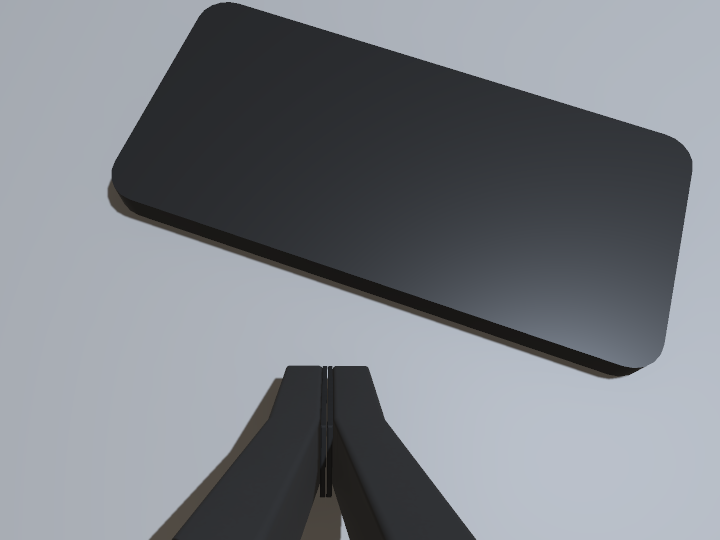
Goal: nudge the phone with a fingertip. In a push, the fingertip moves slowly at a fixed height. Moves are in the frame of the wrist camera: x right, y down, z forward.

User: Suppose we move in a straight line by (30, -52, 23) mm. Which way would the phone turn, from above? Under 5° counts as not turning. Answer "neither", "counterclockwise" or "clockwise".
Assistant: counterclockwise
